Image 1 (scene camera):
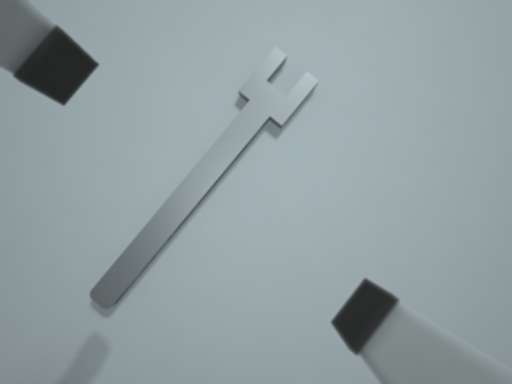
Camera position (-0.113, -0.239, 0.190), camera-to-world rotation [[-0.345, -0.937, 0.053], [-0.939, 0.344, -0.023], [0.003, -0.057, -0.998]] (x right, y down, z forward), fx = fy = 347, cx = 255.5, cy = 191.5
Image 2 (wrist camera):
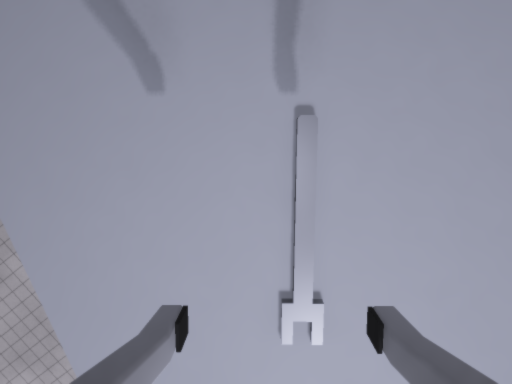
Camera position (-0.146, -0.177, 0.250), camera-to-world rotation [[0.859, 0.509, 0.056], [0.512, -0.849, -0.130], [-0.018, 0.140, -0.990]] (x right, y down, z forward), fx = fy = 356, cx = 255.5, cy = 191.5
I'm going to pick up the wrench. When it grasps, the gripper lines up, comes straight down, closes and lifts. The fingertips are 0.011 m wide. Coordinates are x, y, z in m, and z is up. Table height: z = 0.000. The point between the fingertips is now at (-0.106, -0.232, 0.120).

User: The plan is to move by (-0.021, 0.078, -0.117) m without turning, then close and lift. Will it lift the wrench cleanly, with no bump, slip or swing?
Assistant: Yes

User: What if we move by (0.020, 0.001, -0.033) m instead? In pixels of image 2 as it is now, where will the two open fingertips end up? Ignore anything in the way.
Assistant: (239, 304) and (382, 305)

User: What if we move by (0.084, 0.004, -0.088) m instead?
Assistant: (332, 310) and (440, 310)

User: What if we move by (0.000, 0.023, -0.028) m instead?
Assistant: (226, 247) and (376, 247)

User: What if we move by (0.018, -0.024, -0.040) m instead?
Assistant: (212, 334) and (347, 335)
